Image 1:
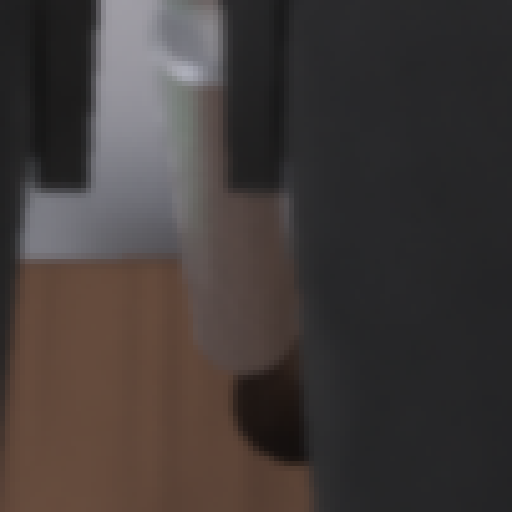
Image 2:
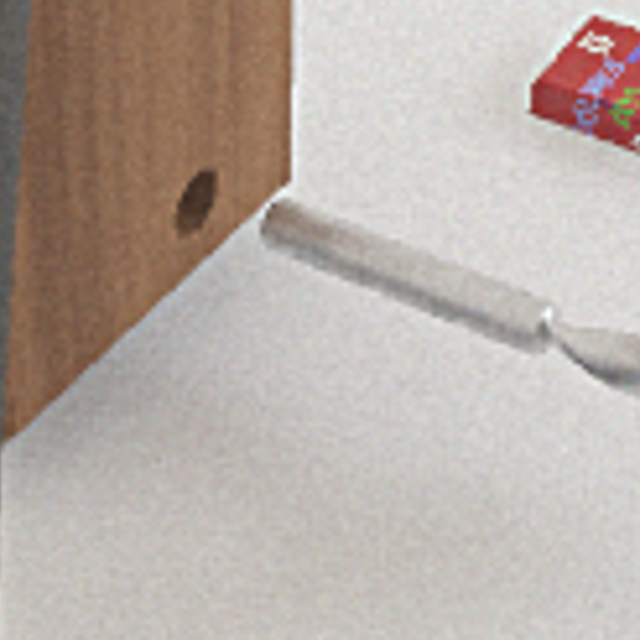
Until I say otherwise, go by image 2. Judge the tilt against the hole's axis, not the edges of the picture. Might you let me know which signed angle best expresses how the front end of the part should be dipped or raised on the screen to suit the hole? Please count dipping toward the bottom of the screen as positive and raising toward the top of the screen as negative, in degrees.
-2°
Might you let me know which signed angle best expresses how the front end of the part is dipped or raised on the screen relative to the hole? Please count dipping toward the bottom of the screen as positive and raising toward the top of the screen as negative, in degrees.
+2°
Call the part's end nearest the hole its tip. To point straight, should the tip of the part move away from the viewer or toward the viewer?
away
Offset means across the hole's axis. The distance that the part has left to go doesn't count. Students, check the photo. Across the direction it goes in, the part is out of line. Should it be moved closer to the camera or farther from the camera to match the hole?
Closer
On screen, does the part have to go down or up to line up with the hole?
Down
